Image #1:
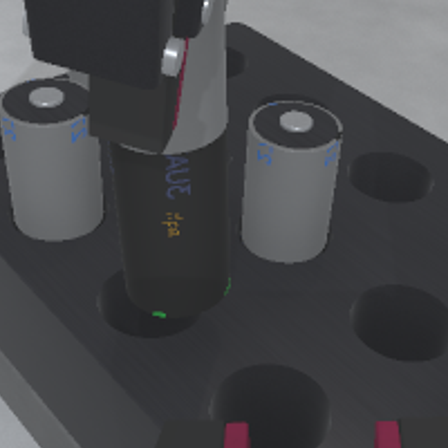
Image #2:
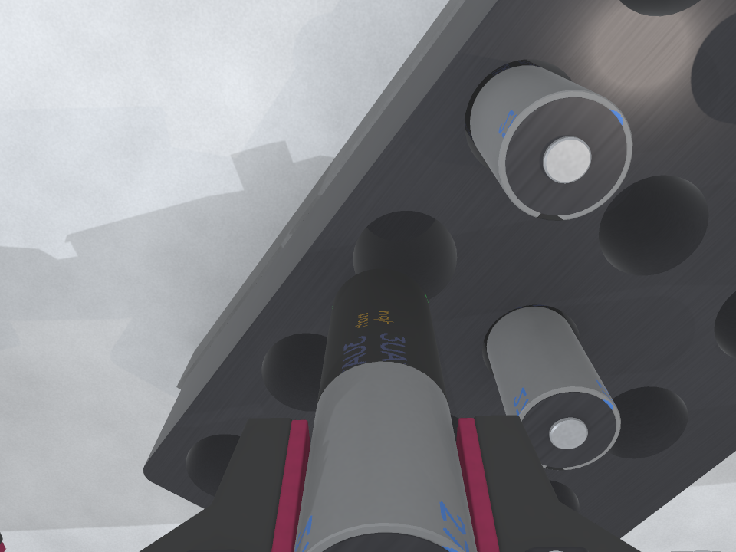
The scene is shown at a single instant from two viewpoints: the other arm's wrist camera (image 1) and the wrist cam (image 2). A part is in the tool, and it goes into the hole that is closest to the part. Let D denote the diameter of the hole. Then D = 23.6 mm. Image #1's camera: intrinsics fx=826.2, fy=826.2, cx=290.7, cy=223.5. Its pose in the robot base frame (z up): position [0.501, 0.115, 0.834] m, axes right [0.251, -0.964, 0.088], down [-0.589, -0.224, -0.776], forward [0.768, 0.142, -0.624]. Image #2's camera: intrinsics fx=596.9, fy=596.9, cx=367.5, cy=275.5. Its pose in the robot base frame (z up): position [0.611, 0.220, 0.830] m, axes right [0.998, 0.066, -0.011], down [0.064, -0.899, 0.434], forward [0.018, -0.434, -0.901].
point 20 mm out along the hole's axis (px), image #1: (151, 227)
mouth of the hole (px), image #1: (152, 298)
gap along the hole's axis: 11.6 mm
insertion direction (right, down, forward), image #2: [0.01, -0.43, 0.90]
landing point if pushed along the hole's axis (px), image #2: (380, 288)
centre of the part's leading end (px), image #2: (380, 313)
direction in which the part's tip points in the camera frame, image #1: [-0.03, 0.79, 0.62]

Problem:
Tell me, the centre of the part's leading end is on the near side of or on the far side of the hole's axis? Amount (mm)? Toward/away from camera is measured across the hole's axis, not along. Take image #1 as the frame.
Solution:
7.5 mm to the near side

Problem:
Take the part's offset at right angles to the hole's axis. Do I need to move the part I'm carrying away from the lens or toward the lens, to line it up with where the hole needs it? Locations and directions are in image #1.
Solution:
I need to move it away from the lens.
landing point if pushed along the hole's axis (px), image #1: (178, 322)

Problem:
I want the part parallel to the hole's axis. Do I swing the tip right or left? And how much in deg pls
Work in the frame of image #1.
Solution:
3° left
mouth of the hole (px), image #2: (404, 259)
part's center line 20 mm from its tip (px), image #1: (172, 203)

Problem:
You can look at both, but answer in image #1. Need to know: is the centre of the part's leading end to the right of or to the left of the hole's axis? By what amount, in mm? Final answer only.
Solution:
5.3 mm right
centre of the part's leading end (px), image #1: (178, 282)
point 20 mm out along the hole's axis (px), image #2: (409, 301)
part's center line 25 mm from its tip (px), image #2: (381, 375)
